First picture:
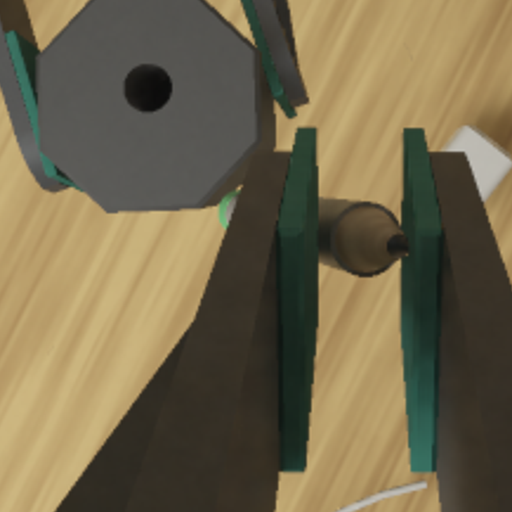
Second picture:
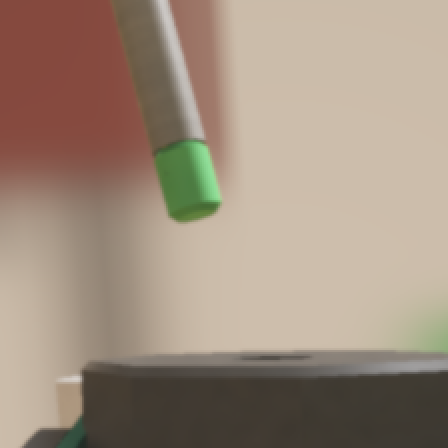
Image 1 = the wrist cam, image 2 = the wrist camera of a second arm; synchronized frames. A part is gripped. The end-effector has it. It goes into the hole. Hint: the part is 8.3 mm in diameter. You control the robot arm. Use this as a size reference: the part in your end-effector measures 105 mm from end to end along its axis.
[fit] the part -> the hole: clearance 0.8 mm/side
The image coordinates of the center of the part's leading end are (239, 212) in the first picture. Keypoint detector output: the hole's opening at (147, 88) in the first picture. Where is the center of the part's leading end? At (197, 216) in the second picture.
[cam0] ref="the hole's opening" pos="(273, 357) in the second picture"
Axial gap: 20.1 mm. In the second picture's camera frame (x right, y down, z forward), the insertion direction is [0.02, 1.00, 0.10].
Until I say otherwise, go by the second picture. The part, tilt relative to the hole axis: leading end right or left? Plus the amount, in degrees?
Right, 14°
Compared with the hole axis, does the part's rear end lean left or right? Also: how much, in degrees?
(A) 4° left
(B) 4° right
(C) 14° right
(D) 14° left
D
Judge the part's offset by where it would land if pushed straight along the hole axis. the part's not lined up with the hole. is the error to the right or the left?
to the left
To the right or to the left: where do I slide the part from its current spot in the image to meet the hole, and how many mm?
To the right, 9.9 mm
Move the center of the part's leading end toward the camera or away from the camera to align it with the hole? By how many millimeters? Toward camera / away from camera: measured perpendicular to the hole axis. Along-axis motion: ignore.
Toward, 30.1 mm
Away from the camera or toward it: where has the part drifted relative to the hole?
Away from it
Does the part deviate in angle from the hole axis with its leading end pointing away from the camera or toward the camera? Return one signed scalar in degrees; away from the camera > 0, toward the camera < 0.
-6
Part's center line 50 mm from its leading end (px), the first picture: (295, 224)
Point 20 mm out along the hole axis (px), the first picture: (127, 80)
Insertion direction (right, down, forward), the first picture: [-0.01, 0.01, 1.00]
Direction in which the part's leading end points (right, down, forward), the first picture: [-0.26, 0.01, 0.96]
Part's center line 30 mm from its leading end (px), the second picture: (145, 22)
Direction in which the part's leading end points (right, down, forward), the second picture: [0.26, 0.97, 0.01]
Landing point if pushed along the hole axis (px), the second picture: (200, 350)
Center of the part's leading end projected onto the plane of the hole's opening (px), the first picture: (250, 208)
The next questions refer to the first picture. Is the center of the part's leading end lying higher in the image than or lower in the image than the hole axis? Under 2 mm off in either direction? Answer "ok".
Lower
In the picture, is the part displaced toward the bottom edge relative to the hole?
Yes
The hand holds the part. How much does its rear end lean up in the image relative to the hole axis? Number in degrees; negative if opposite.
0
